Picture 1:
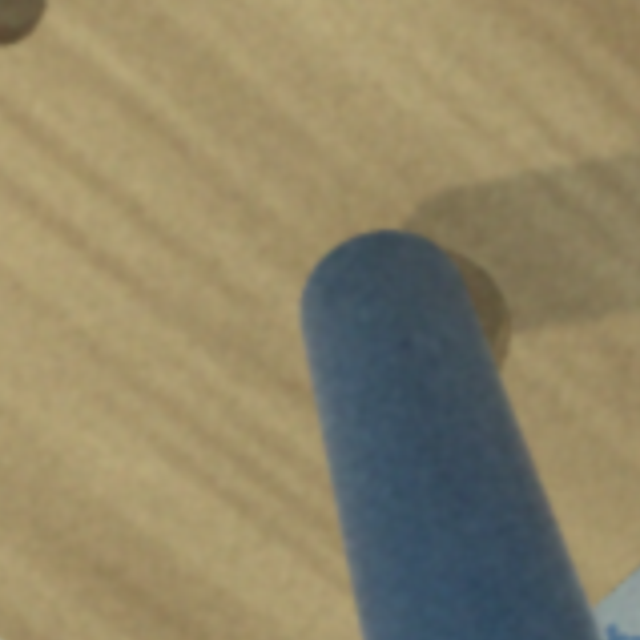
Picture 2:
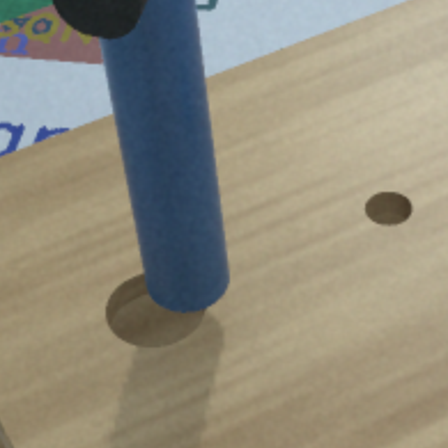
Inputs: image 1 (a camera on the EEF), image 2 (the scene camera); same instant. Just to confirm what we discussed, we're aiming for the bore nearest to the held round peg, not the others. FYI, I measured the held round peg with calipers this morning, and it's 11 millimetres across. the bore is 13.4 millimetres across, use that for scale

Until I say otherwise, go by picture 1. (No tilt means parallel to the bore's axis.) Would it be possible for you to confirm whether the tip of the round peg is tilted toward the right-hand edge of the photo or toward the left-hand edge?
It is tilted toward the left-hand edge.
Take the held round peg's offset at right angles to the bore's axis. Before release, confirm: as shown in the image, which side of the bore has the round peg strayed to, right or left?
Left
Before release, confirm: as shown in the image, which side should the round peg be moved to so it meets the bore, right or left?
Right
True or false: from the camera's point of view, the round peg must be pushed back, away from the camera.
True
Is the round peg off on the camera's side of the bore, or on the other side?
the camera's side
